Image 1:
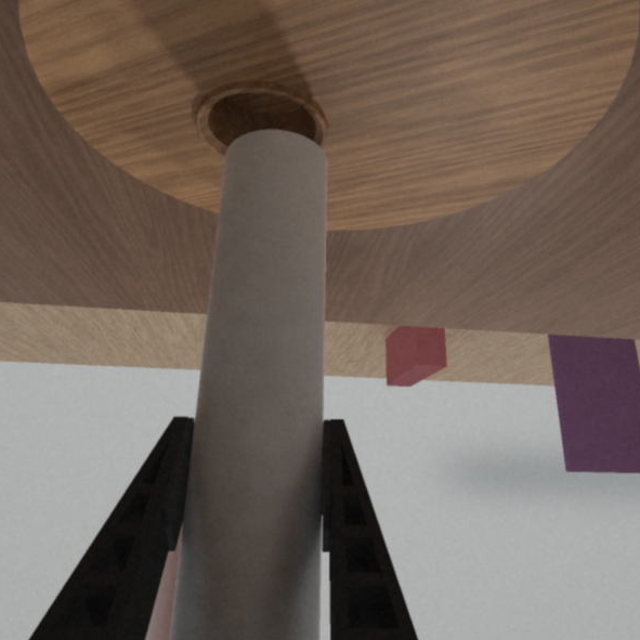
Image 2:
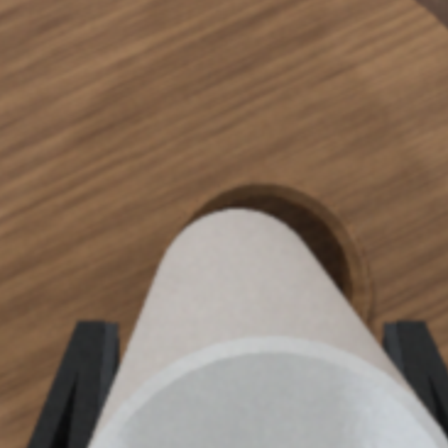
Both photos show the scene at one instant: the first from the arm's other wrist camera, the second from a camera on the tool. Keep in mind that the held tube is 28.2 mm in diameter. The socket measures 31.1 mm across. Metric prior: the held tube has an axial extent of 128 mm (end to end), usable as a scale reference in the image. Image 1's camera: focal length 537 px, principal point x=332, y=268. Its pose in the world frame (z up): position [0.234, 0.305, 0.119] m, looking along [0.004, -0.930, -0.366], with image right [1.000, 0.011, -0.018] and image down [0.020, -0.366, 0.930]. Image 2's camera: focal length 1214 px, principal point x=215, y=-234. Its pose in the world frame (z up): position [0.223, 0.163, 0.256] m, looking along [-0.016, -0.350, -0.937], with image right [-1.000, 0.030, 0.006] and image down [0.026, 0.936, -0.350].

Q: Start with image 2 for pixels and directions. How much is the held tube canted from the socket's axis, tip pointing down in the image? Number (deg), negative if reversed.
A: -4

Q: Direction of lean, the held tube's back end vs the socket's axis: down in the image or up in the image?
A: down

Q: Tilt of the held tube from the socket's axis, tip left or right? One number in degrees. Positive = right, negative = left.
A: 0

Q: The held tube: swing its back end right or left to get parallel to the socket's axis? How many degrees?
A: 0°

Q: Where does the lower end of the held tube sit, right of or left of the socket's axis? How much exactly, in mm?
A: 5 mm left

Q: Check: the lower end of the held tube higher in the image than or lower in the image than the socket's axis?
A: lower
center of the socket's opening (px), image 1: x=262, y=133
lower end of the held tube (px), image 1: x=276, y=163
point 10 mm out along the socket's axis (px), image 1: x=259, y=163
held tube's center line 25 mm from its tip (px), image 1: x=271, y=242
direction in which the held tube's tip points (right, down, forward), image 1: [0.01, -0.90, 0.43]
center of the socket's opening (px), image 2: x=264, y=288
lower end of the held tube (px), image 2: x=238, y=299
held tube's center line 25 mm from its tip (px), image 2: x=241, y=322
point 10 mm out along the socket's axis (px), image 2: x=267, y=292
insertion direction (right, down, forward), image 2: [-0.01, 0.35, 0.94]
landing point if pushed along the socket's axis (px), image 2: x=236, y=295
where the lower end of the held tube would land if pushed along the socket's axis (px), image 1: x=278, y=131

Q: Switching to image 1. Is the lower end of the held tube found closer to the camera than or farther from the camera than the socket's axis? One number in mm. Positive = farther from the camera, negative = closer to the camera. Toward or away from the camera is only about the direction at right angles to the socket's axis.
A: -2

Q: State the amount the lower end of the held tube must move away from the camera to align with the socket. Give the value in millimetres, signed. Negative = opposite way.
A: 2
